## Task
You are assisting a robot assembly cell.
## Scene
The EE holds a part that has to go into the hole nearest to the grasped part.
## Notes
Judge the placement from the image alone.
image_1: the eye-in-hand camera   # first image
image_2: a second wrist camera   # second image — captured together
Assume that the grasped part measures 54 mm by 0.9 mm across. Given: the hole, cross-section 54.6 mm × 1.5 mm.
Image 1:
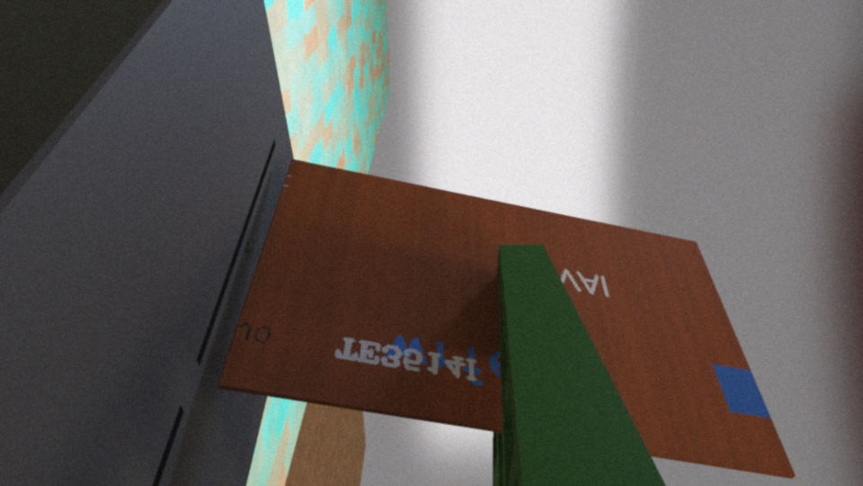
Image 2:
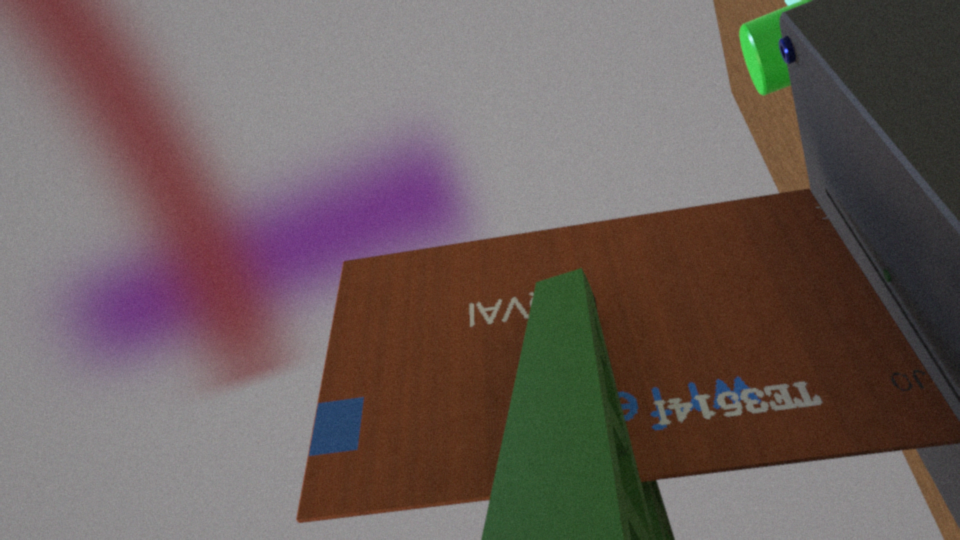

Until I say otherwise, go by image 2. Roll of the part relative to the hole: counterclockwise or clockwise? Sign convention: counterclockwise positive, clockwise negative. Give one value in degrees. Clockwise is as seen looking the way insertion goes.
0

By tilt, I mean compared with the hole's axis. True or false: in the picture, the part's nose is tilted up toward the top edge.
False

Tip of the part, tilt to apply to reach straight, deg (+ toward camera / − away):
12°

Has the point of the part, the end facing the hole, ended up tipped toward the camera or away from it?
Away from it

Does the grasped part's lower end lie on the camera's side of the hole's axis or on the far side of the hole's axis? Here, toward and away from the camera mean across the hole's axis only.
Camera's side

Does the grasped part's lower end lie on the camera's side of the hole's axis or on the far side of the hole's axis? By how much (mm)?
Camera's side, 3.5 mm

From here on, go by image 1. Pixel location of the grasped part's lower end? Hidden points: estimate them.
(261, 252)

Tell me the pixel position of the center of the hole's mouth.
(243, 231)

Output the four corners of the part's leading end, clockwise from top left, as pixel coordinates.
(290, 162), (290, 166), (219, 380), (219, 376)

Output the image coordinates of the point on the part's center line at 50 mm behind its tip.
(549, 305)

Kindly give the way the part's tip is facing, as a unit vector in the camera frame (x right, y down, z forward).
[-0.97, -0.19, -0.13]

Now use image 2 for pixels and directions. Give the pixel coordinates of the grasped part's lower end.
(875, 292)

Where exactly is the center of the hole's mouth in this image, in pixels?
(890, 291)

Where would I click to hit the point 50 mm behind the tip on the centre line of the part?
(544, 338)

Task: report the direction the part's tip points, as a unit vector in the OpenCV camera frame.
[0.98, -0.15, -0.10]

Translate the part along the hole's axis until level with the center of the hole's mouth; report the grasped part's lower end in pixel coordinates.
(894, 286)

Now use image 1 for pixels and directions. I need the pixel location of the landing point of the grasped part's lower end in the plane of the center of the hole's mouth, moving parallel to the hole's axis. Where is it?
(245, 252)

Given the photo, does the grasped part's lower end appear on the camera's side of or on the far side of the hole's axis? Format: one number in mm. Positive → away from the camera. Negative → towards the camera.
0.5

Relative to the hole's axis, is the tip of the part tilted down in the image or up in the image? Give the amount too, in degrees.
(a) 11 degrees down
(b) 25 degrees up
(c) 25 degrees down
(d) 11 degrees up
d

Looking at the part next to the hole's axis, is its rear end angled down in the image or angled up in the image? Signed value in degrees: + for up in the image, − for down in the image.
-11
